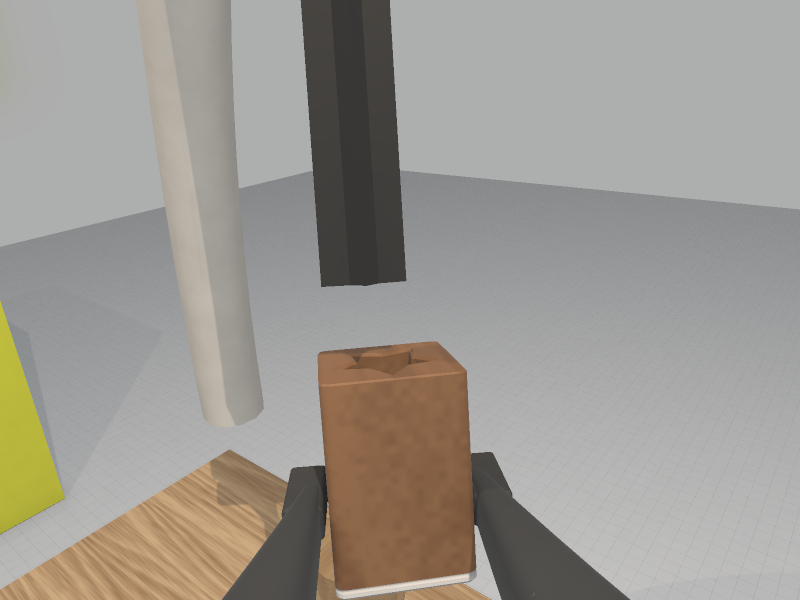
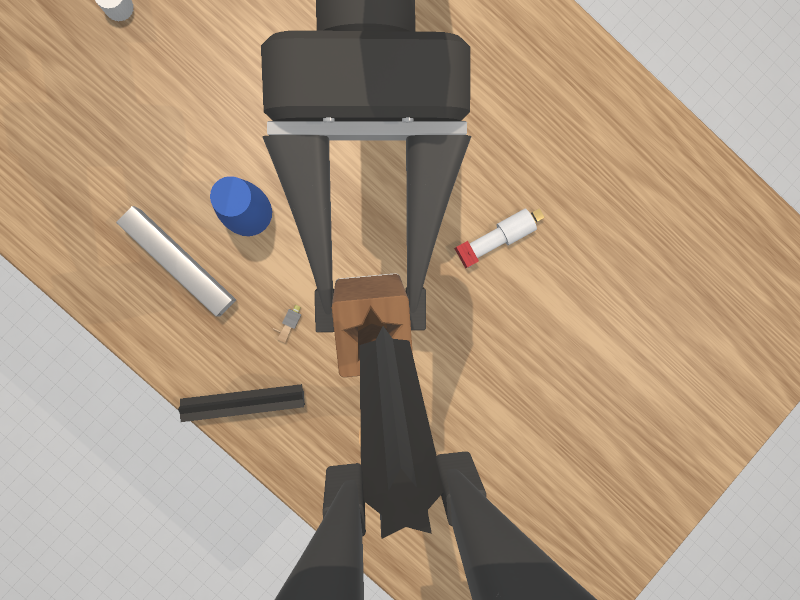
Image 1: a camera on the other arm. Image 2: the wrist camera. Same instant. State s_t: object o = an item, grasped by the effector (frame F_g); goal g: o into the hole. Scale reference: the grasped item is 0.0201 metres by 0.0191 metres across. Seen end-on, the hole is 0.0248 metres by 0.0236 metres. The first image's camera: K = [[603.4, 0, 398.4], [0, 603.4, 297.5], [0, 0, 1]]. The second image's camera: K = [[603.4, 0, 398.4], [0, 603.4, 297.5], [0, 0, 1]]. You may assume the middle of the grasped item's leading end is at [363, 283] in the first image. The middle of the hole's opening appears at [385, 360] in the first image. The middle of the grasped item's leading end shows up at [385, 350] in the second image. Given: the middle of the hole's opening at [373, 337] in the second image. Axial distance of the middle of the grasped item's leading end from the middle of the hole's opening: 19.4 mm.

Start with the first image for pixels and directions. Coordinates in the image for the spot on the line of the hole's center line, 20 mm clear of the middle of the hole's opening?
[380, 279]

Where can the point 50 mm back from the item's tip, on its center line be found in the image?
[349, 69]

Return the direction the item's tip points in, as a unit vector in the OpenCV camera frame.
[0.06, 0.99, 0.09]

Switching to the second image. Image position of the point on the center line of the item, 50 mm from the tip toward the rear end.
[391, 406]

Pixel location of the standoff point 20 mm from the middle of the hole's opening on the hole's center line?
[374, 352]

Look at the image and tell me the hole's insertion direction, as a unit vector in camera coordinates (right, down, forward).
[-0.07, -0.23, 0.97]

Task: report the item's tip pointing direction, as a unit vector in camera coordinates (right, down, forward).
[-0.07, -0.28, 0.96]

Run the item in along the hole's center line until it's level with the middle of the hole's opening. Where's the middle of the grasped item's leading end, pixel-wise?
[382, 336]

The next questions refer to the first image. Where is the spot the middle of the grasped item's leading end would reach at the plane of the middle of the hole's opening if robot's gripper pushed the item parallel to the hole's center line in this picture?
[368, 361]

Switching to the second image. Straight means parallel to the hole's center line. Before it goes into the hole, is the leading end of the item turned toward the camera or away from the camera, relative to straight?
toward

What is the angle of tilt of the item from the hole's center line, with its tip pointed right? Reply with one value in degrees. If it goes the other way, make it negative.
1

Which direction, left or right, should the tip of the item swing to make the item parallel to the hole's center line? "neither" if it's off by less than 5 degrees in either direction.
neither

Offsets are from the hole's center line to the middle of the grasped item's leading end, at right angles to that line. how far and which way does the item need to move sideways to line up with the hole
4.2 mm left

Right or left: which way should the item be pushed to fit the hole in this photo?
It should be pushed to the left.
